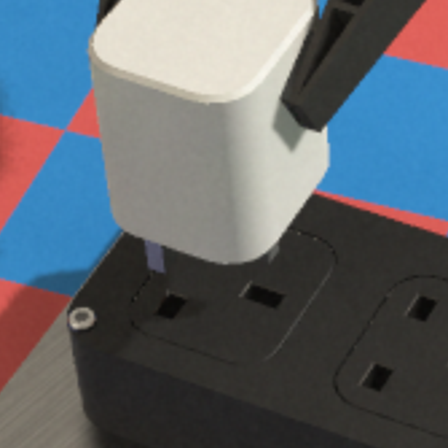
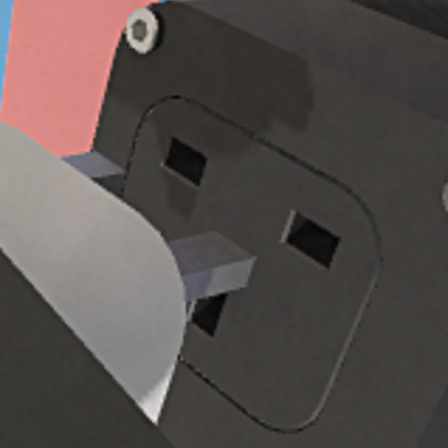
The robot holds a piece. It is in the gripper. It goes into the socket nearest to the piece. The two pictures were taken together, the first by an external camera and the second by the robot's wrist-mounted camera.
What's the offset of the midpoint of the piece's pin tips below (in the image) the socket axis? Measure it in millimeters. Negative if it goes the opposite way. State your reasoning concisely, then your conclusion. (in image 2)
Tip at (149, 276), socket at (222, 260)
Gap along the axis ≈ 13.3 mm
Pushed straight in, it lands at (222, 258)
Its miss has a component of 1.0 px toward the top of the picture
Scale that way ≈ 7.42 px/mm
Offset = 1.0 / 7.42 = 0.1 mm
=> -0.1

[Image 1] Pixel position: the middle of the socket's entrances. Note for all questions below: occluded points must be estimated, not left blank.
(233, 284)

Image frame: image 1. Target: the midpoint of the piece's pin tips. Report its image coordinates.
(227, 242)

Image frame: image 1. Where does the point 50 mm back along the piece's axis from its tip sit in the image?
(209, 69)

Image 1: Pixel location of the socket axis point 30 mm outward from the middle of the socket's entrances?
(222, 187)

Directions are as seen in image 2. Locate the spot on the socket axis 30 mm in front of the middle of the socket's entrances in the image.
(47, 302)

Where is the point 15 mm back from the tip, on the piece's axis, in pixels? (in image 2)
(58, 298)

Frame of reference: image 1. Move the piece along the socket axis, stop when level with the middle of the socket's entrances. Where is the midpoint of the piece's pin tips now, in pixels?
(232, 284)
